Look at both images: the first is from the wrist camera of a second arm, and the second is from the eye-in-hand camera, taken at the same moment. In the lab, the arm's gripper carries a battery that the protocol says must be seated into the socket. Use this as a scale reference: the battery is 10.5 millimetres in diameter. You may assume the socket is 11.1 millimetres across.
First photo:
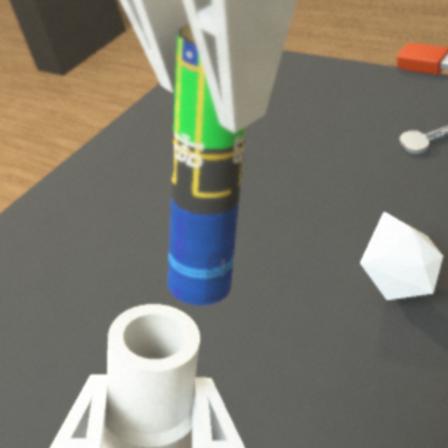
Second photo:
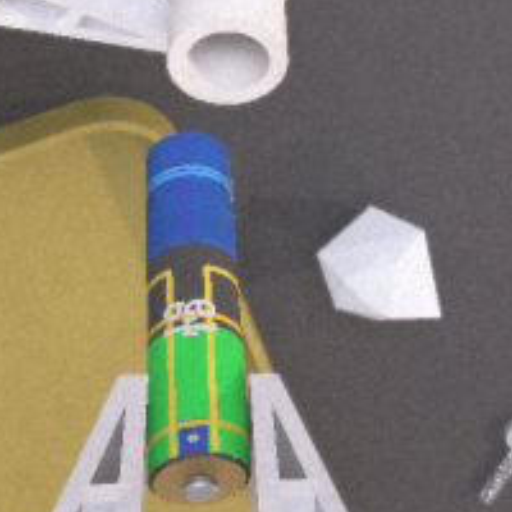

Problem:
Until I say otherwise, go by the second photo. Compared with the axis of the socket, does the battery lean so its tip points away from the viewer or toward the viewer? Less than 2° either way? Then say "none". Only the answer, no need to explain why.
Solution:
none

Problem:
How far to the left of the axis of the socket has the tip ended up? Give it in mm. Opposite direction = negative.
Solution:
5.1

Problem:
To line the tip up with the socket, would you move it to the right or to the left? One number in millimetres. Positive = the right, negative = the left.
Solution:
5.1

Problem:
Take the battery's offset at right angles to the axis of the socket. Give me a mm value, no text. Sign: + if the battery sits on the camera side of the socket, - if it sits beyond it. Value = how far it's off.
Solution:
-4.6
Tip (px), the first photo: (199, 286)
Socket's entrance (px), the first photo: (154, 335)
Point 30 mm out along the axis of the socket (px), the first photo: (164, 192)
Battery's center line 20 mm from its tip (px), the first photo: (206, 182)
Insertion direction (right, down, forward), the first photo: [-0.10, 0.86, 0.50]
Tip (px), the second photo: (187, 158)
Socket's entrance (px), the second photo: (227, 62)
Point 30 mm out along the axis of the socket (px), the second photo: (230, 244)
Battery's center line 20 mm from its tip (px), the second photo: (192, 287)
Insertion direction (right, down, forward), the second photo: [-0.08, -0.67, 0.73]
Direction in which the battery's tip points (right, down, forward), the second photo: [-0.12, -0.67, 0.73]
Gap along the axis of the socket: 12.6 mm
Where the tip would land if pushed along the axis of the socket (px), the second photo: (189, 87)
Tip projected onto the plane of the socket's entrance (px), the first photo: (193, 341)

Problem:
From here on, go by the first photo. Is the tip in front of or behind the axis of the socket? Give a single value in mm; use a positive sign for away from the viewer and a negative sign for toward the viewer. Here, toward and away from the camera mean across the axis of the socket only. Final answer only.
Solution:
-0.7
